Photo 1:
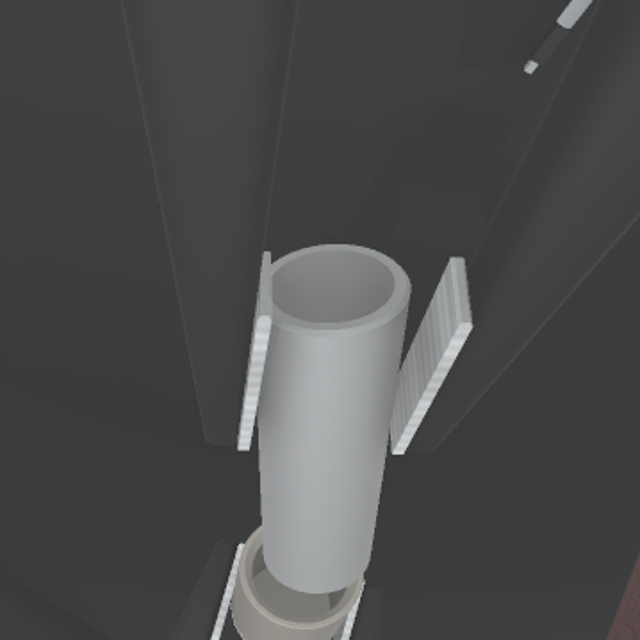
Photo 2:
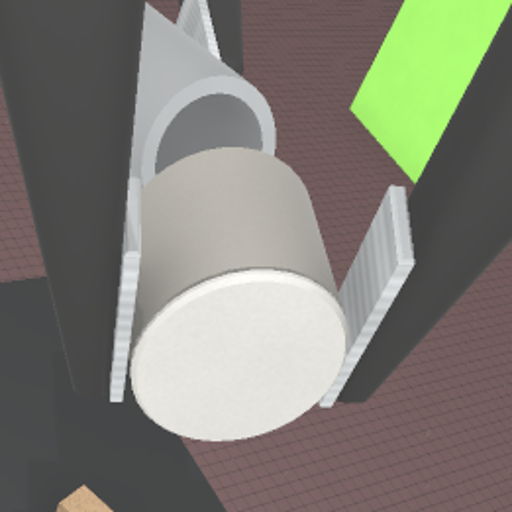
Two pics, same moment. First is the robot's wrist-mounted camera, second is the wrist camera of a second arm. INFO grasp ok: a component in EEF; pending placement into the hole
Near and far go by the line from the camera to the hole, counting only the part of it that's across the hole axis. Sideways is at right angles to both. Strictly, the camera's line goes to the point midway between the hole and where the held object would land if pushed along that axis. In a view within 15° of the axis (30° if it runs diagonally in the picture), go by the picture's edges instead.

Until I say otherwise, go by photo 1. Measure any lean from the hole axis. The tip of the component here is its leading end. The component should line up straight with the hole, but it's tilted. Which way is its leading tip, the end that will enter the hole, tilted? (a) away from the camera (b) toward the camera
b

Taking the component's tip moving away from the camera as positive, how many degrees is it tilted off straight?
-11°

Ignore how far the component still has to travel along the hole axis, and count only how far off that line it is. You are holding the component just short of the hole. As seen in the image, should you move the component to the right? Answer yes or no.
No

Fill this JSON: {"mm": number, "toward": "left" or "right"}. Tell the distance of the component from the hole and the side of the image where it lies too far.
{"mm": 1.5, "toward": "right"}

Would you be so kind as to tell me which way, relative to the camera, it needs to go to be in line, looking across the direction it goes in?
Away from the camera

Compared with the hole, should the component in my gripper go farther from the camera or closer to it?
It should go farther from the camera.

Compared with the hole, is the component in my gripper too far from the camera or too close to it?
It's too close to the camera.

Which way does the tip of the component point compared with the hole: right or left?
Right
